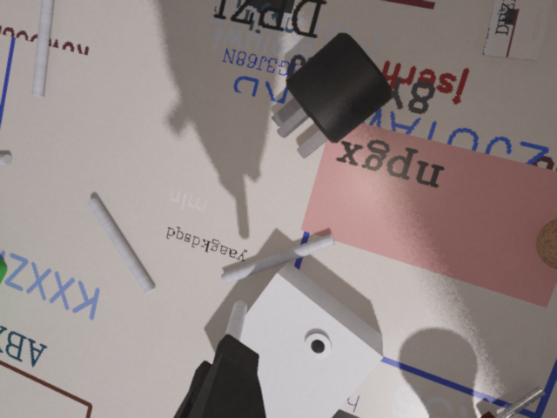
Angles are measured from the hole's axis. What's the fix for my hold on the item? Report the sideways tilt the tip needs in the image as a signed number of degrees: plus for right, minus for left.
13°
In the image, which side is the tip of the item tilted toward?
Left
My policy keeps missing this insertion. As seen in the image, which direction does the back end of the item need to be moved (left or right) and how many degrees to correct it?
Left, 13 degrees
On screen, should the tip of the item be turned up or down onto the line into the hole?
down
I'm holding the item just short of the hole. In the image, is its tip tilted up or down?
Up
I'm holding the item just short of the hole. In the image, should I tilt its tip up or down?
Down
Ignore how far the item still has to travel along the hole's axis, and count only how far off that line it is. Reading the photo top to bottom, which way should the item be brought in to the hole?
Toward the bottom
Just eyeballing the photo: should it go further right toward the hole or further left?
It should go further right.
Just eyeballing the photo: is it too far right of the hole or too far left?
It's too far left.
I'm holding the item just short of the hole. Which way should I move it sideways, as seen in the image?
Right.
